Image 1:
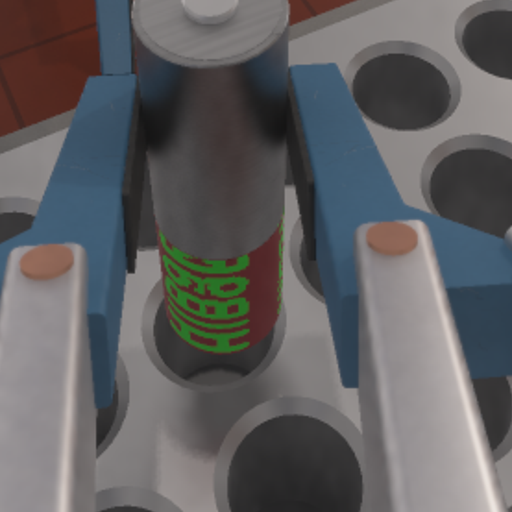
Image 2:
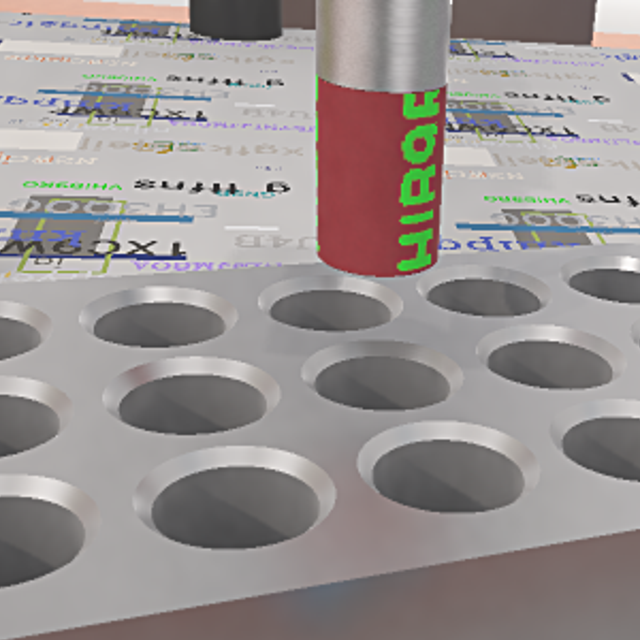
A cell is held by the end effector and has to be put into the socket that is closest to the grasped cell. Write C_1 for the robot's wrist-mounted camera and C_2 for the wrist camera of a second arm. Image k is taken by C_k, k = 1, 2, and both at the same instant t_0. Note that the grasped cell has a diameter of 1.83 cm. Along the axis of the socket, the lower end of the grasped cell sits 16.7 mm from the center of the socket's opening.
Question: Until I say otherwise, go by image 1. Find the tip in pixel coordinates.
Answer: [223, 298]
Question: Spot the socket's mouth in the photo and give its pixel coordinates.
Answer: [213, 319]
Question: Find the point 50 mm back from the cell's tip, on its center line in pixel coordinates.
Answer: [214, 90]
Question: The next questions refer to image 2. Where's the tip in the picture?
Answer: [377, 256]
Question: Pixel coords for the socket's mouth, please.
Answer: [383, 373]
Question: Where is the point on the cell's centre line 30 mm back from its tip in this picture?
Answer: [382, 48]
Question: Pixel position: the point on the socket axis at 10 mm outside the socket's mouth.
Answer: [385, 313]
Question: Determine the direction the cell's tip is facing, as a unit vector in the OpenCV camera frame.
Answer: [-0.09, 0.85, 0.52]
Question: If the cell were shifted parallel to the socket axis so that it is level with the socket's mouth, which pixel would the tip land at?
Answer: [375, 356]
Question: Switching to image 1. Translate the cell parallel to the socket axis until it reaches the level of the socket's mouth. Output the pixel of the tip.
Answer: [226, 350]
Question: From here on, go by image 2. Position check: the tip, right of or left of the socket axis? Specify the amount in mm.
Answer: left, 1.3 mm
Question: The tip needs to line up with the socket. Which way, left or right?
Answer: right
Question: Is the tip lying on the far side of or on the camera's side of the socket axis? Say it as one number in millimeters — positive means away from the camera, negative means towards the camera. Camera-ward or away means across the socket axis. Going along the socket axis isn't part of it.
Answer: 5.8
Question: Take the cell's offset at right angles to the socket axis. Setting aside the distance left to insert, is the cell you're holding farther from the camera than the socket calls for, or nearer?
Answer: Farther
